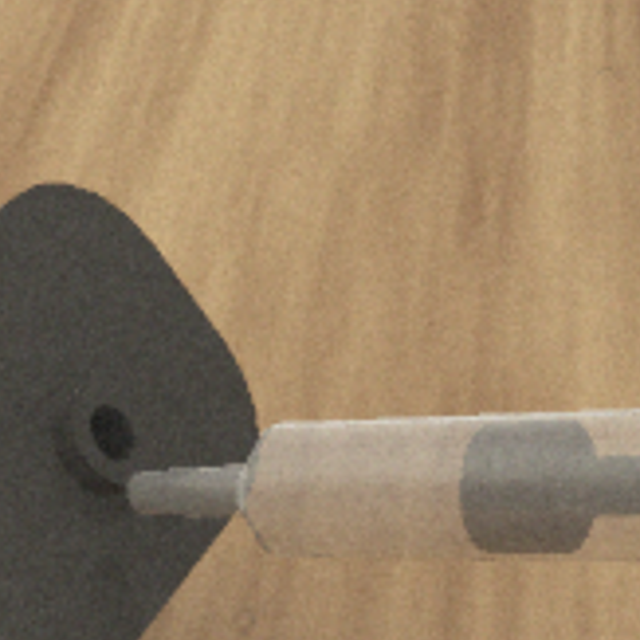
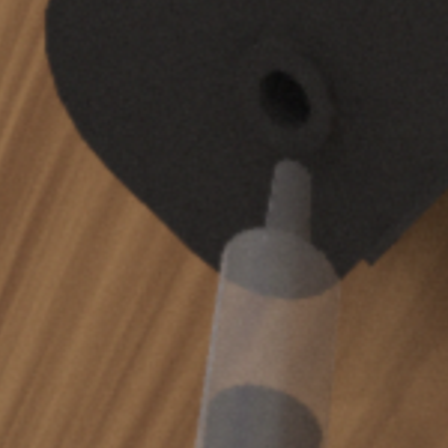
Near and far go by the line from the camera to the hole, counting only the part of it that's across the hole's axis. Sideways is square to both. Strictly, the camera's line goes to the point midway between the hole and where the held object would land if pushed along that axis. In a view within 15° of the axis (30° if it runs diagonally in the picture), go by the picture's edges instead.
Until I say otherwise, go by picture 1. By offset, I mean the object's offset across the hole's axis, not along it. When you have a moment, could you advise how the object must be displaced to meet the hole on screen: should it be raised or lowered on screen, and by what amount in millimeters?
Raised, 5 mm

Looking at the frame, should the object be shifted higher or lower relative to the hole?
Higher

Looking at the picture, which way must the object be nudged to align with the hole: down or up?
Up

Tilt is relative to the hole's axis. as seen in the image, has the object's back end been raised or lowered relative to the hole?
it's been lowered.

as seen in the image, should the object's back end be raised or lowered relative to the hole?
it should be raised.

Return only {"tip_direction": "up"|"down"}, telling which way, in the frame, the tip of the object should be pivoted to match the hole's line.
{"tip_direction": "down"}
